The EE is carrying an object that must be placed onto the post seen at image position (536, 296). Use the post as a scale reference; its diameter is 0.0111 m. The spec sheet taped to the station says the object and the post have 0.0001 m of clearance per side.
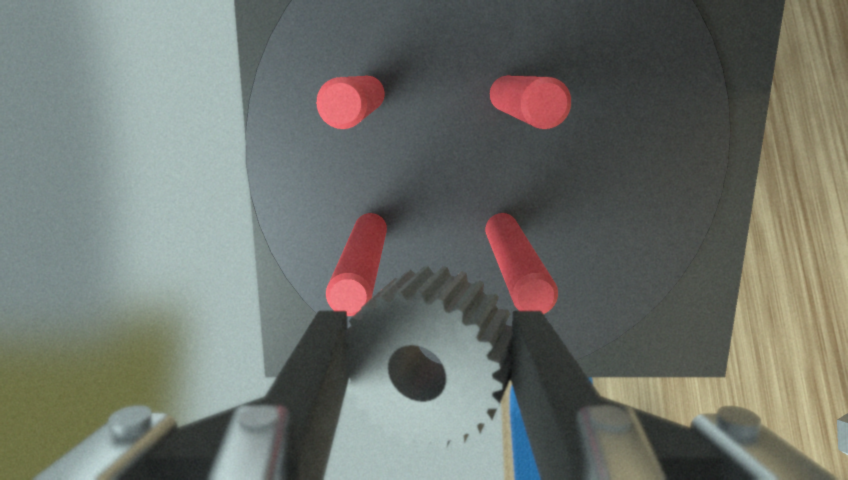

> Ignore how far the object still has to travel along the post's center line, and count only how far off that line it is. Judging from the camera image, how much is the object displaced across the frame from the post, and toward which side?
22.3 mm toward the left
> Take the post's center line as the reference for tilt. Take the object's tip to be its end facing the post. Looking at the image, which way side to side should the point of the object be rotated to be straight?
Left
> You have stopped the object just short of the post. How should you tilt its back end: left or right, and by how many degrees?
Right, 19°
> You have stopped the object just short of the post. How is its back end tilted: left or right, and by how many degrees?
Left, 19°
